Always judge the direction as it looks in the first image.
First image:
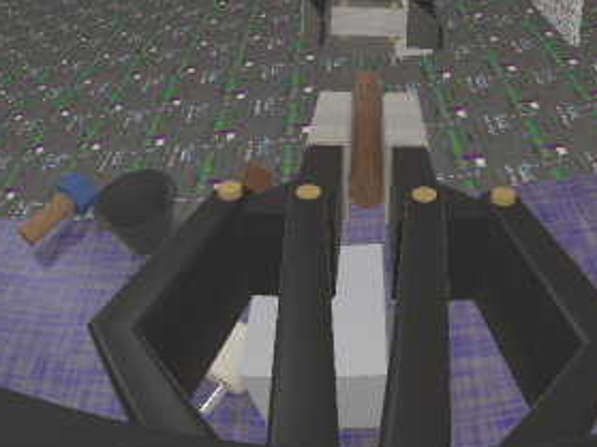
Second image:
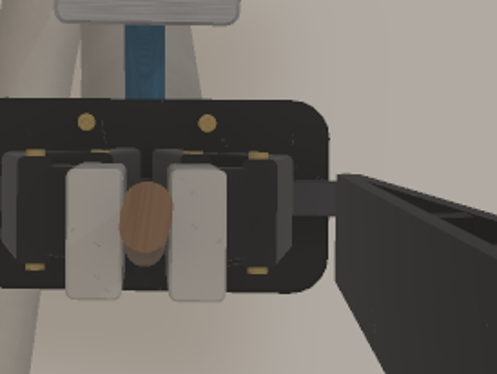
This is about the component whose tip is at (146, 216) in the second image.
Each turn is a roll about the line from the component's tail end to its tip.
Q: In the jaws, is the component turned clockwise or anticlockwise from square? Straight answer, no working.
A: Anticlockwise
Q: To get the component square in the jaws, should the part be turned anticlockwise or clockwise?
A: Clockwise
